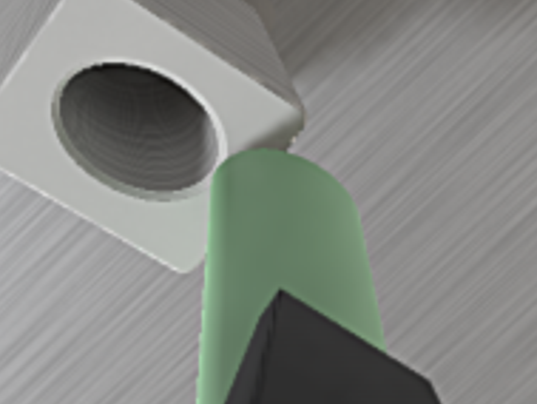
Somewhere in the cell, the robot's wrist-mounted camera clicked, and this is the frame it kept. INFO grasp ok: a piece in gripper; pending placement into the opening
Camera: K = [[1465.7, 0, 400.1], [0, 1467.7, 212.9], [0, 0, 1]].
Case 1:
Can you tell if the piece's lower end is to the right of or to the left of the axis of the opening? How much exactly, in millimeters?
10.7 mm right
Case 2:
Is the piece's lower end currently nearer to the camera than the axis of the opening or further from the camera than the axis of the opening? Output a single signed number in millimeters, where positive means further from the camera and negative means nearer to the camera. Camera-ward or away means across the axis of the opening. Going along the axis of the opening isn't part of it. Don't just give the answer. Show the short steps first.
Tip at (286, 210), opening at (141, 131)
Gap along the axis ≈ 1.3 mm
Pushed straight in, it lands at (284, 204)
Its miss has a component of 111.9 px further from the camera
Scale that way ≈ 9.8 px/mm
Offset = 111.9 / 9.8 = 11.4 mm
Answer: 11.4
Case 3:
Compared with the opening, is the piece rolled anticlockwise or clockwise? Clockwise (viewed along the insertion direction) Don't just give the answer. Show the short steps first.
Across its tip, its midline runs from (217, 169) to (353, 249)
Matched to the opening, that would run from (220, 164) to (350, 253)
So it's rolled about 4° anticlockwise
Answer: anticlockwise
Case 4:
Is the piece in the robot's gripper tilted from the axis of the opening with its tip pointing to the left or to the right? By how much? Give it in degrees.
7° right
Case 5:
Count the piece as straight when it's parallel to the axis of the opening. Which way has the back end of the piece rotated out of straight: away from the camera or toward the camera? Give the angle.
Toward the camera, 6°
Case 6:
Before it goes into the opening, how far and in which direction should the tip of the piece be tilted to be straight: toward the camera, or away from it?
6° toward the camera
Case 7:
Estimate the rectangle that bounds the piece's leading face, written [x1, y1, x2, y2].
[210, 148, 361, 269]
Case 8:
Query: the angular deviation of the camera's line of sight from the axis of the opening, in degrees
22
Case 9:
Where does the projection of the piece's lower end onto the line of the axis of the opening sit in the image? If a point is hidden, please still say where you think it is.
(142, 136)
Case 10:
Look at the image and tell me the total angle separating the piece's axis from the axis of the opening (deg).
9
